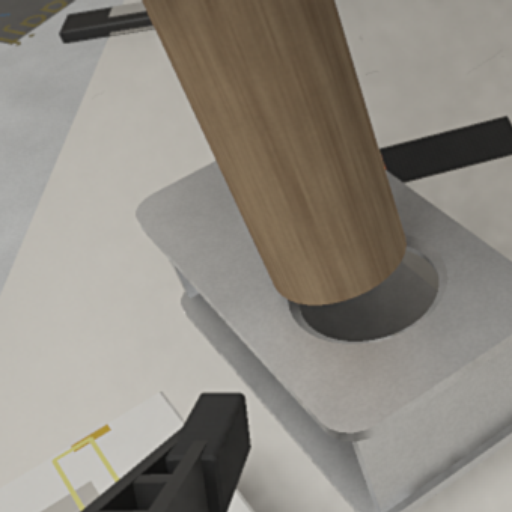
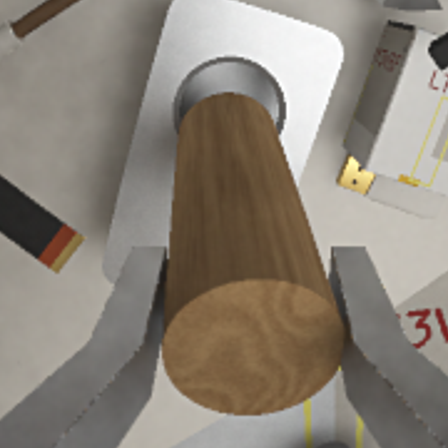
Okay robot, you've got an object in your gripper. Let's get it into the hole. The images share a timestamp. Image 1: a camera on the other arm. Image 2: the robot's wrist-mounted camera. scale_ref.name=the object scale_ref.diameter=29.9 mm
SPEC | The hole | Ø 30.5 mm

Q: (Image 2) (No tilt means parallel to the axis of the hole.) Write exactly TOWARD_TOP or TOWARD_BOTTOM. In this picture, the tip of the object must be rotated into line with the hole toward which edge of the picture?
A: TOWARD_BOTTOM

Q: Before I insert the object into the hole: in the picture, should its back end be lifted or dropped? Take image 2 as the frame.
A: Lifted

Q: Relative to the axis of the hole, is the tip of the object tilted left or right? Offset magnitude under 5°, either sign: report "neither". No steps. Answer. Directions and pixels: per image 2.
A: neither

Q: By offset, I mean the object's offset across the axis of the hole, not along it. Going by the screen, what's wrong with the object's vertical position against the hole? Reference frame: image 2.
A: It's low

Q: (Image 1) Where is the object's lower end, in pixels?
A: (338, 258)

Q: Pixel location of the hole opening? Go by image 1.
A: (367, 284)

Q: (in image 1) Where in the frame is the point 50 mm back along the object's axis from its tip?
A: (248, 19)

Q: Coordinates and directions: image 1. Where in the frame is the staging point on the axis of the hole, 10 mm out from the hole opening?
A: (357, 247)

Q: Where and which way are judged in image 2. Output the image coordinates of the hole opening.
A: (229, 112)

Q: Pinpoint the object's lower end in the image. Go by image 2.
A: (227, 140)

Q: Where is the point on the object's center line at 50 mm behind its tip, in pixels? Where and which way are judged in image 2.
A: (238, 222)

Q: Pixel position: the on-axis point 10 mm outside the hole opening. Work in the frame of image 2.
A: (231, 120)

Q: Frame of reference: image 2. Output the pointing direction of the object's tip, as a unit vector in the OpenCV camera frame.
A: [-0.08, -0.50, 0.86]

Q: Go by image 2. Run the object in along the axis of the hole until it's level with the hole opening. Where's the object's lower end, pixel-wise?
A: (227, 136)

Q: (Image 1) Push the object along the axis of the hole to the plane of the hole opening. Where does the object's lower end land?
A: (342, 271)

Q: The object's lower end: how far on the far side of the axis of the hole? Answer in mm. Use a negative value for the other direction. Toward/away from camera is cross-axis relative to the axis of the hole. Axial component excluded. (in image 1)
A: 6

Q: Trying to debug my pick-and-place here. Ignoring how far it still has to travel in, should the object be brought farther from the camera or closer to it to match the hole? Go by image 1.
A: Closer
